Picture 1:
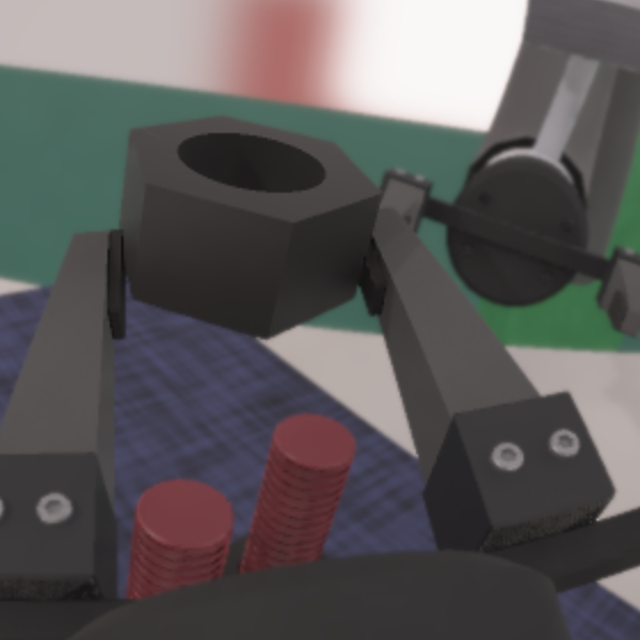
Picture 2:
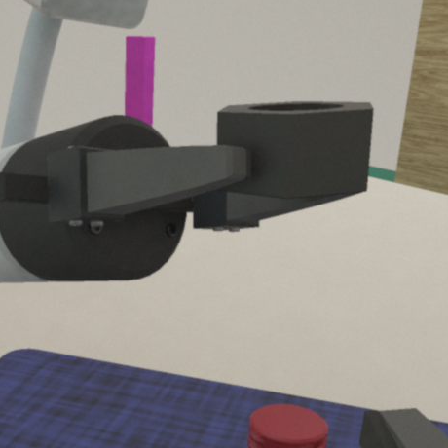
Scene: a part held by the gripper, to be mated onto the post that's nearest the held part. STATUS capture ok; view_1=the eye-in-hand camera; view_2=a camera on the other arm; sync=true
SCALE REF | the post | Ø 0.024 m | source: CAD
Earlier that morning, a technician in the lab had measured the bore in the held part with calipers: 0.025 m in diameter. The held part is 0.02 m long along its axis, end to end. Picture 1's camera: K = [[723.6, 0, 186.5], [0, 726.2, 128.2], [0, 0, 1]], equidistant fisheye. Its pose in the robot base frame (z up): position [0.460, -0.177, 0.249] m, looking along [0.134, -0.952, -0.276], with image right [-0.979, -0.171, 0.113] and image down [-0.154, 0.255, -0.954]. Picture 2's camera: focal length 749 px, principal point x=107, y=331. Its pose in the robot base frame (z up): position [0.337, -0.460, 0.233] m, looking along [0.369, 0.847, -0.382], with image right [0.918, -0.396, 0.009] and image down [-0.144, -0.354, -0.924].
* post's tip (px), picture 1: x=185, y=510
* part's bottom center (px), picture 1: x=232, y=266
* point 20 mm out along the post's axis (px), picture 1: x=196, y=449
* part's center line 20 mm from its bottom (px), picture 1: x=251, y=162
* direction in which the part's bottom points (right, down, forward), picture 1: [-0.13, 0.93, 0.33]
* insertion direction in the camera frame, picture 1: [-0.11, 0.95, 0.28]
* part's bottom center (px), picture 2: x=291, y=184
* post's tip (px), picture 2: x=289, y=421
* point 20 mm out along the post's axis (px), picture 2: x=295, y=361
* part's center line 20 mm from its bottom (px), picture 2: x=295, y=108
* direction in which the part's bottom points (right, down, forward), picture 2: [0.04, 0.94, 0.35]
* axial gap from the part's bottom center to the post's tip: 70.4 mm
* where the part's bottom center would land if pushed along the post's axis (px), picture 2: x=268, y=410
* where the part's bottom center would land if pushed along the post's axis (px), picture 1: x=187, y=536
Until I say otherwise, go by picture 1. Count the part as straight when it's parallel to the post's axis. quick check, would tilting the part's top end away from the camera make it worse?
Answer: no
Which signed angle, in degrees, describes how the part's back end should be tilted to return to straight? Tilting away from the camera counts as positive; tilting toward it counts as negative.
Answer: +3°
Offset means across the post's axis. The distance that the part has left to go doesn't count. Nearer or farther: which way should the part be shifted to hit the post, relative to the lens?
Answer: Farther
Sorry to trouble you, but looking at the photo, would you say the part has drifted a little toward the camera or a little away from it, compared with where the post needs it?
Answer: toward
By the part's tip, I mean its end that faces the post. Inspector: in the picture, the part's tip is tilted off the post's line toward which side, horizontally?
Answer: Left
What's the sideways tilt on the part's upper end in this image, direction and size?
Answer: Right, 2°
